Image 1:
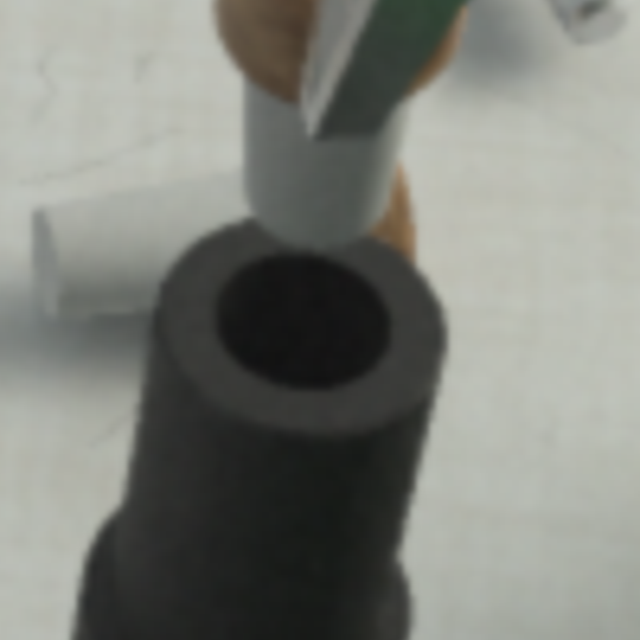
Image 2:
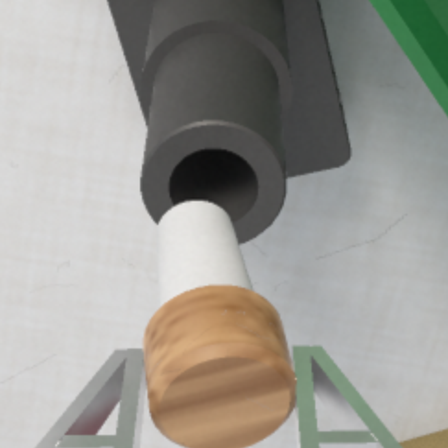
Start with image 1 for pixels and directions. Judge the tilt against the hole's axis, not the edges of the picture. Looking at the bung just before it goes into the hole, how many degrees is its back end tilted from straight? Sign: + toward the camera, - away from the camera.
+9°
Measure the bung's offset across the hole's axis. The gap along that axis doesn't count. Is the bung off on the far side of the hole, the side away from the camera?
Yes
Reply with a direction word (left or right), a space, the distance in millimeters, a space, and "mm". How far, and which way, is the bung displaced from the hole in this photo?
left 0.8 mm
